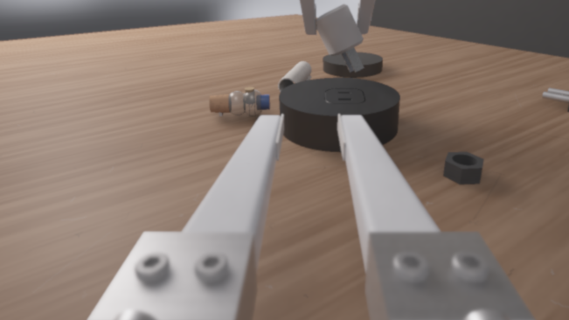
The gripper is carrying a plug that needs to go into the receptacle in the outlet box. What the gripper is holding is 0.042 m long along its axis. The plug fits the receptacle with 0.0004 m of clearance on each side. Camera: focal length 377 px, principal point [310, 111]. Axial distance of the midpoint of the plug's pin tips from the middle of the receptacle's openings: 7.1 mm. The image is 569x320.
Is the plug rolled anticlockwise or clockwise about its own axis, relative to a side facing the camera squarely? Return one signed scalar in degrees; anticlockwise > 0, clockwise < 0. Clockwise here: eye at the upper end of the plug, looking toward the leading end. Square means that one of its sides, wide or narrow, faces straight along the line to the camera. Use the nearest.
14.8

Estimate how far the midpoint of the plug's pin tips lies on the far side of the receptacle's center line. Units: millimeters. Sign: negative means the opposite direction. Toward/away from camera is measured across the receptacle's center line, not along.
32.3

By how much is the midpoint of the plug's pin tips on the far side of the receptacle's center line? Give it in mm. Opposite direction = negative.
32.3

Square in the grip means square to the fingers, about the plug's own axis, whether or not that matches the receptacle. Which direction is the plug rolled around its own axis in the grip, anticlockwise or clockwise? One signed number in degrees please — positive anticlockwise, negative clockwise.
13.4

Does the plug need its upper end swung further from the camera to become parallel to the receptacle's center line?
No

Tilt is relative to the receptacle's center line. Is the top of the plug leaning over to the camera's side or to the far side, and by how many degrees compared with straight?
To the far side, 7.0 degrees.

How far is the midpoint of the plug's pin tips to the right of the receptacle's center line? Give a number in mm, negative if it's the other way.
7.4

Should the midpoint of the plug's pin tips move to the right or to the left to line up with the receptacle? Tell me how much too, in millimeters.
7.4 mm left
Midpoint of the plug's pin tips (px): [356, 70]
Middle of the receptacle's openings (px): [344, 95]
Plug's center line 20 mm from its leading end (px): [344, 43]
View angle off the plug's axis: 82.8°
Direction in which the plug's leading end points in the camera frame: [0.45, 0.88, 0.17]
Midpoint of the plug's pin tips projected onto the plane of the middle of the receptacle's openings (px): [356, 80]
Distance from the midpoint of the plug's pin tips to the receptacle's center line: 33.1 mm
